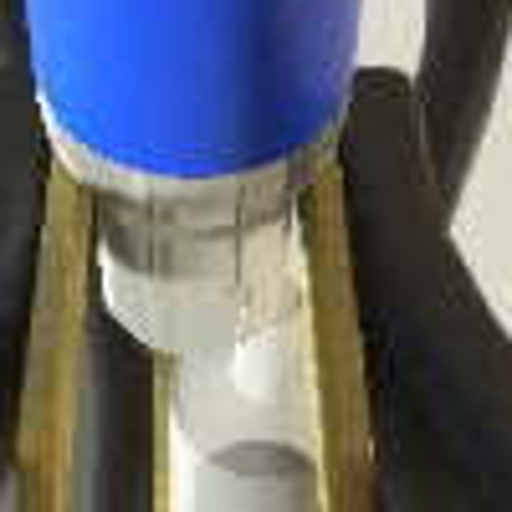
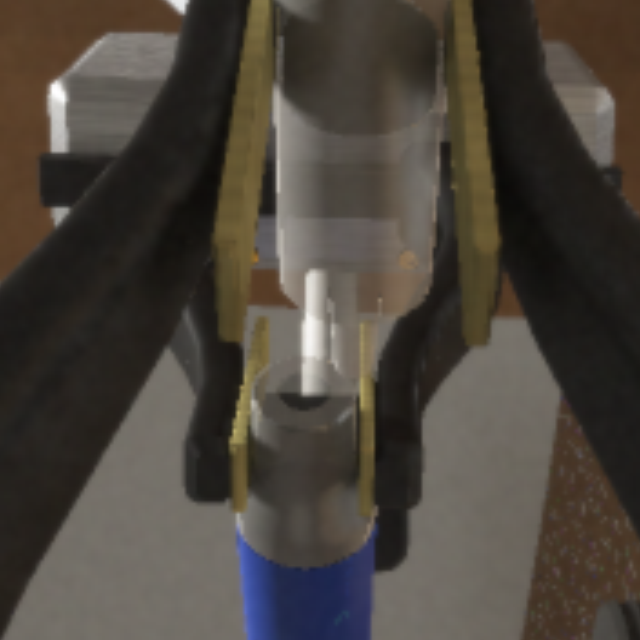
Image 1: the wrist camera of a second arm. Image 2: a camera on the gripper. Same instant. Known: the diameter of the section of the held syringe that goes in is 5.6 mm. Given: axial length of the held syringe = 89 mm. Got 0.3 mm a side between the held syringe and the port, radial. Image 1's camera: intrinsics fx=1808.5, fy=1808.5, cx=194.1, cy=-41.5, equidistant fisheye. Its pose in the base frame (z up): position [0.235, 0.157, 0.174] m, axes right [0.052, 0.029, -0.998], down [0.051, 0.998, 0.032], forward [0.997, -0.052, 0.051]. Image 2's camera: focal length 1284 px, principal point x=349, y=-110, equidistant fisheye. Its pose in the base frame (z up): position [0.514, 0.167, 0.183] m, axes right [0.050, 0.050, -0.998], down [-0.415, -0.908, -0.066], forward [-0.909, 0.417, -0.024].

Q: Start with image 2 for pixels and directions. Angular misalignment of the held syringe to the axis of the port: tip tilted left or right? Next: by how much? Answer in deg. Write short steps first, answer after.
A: Tip at x=353, y=363
30 mm back along its center line: x=358, y=157
If it were straight, that would be at x=357, y=154
The difference has a component of 0.0 px right
At about 10.3 px/mm, that's 0.0 / 10.3 = 0.0 mm
Its rear end leans asin(0.0 / 30) = 0° that way
Answer: 0°
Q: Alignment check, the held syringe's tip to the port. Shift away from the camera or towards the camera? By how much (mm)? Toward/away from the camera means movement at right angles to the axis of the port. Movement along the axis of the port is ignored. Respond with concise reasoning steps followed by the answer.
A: Tip at x=353, y=363, port at x=303, y=391
Gap along the axis ≈ 9.8 mm
Pushed straight in, it lands at x=352, y=419
Its miss has a component of 27.6 px towards the camera
Scale that way ≈ 6.27 px/mm
Offset = 27.6 / 6.27 = 4.4 mm
Answer: 4.4 mm away
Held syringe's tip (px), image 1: x=273, y=300
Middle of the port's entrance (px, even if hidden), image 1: x=194, y=279
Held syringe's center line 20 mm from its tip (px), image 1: x=264, y=421
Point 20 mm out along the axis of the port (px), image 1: x=194, y=414
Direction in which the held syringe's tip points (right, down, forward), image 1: [0.00, -0.66, -0.75]
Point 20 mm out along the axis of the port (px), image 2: x=301, y=271
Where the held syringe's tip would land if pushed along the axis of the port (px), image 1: x=278, y=227
